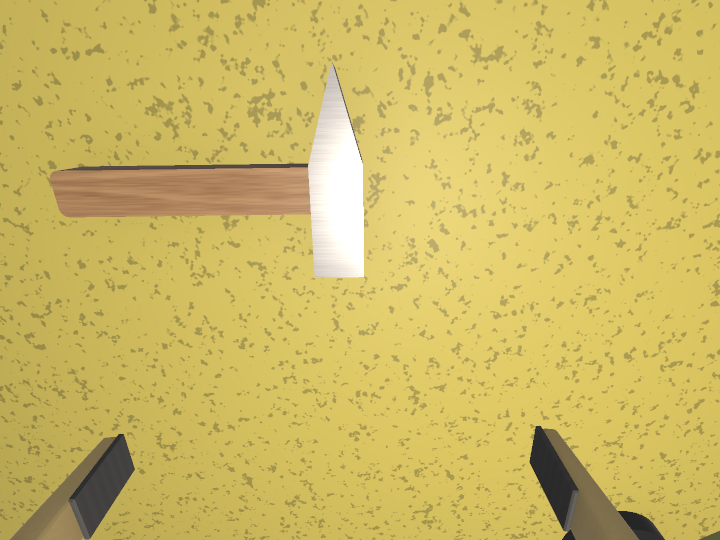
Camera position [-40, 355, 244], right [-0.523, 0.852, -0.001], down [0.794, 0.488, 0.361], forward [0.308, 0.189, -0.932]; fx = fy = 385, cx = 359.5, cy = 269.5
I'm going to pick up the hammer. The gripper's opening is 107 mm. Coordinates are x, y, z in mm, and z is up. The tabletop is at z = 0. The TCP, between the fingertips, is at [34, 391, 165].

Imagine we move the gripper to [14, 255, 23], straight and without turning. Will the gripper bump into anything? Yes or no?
No

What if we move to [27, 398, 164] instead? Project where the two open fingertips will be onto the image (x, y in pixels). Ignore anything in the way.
[164, 444] and [565, 436]

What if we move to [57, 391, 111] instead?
[183, 384] and [439, 379]
